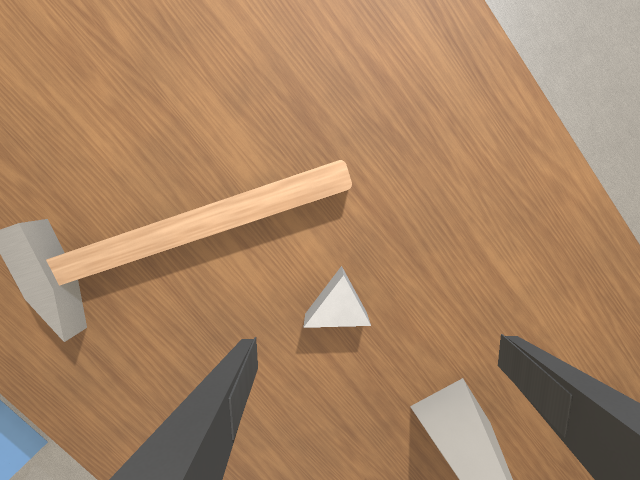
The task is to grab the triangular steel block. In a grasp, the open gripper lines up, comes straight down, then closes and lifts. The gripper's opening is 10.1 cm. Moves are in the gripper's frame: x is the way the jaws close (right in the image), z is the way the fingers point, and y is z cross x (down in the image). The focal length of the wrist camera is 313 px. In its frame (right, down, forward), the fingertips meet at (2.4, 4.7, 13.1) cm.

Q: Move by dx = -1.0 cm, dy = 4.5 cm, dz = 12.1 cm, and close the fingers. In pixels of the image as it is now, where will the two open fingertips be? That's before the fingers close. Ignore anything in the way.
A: (278, 322) and (400, 320)

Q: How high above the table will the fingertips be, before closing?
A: 0.9 cm

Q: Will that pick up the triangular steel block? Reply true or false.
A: true

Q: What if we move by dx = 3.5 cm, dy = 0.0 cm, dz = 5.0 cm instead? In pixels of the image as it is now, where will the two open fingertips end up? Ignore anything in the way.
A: (336, 304) and (512, 301)

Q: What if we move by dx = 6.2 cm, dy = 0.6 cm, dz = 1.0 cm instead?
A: (399, 352) and (625, 349)

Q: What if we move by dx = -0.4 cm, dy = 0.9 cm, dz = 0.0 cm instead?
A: (248, 370) and (487, 368)
